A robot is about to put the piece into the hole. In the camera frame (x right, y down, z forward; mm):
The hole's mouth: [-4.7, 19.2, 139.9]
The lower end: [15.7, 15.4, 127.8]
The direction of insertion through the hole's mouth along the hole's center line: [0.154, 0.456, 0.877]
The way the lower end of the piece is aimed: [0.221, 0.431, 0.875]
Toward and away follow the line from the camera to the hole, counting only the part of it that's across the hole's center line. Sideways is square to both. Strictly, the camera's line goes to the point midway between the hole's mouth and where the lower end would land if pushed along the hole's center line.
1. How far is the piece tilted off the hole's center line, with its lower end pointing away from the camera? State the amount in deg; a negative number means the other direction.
0
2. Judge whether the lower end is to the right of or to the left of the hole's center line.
right
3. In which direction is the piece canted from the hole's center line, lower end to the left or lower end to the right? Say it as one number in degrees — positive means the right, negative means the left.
4
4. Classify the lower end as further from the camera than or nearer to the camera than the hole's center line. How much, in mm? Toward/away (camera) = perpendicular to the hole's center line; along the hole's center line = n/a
8 mm nearer
